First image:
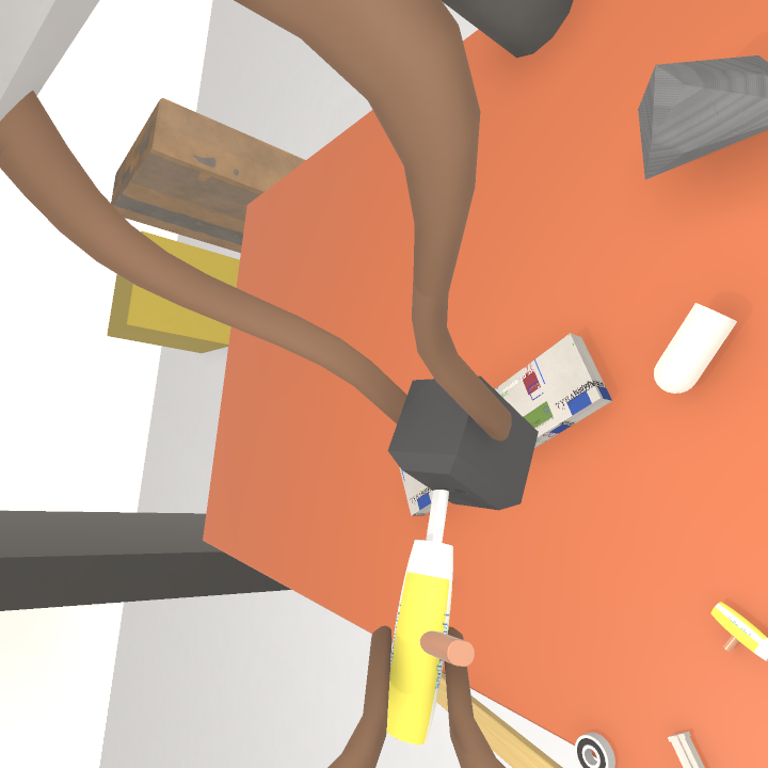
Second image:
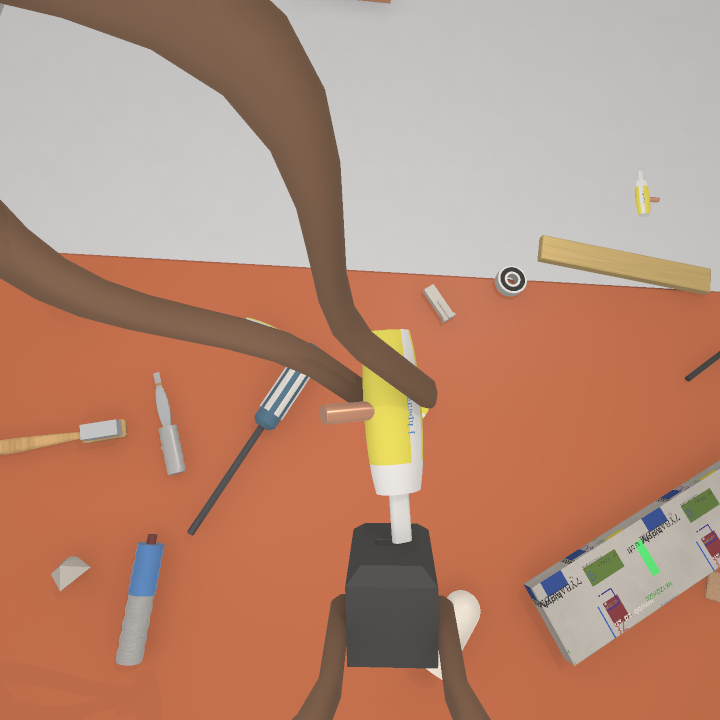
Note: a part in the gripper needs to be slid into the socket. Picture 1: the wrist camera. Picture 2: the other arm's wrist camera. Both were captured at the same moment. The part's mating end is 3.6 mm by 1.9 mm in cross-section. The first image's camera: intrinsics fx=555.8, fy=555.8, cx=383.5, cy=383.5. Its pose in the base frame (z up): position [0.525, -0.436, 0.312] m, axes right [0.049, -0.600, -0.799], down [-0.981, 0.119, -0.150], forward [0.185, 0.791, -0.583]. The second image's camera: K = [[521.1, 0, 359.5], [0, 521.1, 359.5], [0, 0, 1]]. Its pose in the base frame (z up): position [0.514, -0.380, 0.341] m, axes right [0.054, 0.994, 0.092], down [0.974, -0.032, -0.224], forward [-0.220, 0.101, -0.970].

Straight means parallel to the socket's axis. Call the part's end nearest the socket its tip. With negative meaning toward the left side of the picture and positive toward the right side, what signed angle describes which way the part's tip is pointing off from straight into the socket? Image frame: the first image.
-8°

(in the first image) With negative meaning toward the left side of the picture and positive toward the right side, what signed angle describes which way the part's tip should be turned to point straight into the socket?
+8°

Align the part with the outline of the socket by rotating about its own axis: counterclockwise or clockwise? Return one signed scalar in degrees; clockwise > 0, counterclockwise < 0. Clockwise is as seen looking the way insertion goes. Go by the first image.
24

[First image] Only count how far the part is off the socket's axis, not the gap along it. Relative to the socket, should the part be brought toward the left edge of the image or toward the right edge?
It should be brought toward the right edge.

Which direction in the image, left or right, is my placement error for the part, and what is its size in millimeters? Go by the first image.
Left, 2.3 mm

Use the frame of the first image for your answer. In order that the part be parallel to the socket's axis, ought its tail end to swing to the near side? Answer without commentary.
Yes

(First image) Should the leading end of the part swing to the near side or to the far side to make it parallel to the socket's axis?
Far side

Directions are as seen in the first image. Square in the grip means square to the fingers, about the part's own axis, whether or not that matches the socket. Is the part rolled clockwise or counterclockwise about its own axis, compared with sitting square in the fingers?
Clockwise

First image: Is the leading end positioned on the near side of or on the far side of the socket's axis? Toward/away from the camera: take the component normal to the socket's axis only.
Far side

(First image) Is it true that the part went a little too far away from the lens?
Yes

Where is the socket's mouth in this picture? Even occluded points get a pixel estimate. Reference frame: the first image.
(455, 491)

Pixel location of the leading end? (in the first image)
(441, 490)

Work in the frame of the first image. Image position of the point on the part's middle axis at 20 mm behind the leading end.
(422, 616)

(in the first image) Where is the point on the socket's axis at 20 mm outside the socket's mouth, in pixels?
(419, 614)

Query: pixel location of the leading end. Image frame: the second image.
(402, 541)

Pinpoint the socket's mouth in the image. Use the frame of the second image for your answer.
(385, 542)

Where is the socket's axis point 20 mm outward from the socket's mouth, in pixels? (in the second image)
(384, 430)

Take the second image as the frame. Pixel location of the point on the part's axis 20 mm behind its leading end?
(394, 425)

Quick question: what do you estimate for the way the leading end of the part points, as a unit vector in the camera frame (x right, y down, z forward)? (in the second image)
[0.07, 1.00, -0.03]

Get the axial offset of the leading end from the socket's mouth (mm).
0.3

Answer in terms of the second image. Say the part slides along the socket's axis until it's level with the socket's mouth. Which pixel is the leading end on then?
(402, 542)

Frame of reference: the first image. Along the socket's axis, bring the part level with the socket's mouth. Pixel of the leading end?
(441, 489)

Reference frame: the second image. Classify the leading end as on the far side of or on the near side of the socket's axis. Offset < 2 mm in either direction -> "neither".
neither

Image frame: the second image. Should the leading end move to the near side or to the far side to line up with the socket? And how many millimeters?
0.1 mm to the far side
